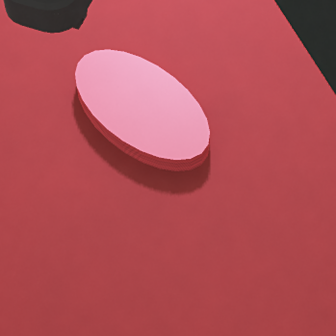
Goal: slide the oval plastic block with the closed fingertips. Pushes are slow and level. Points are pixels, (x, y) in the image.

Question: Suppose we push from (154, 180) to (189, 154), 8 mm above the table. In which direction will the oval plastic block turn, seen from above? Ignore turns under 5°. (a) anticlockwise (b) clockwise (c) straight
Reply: a
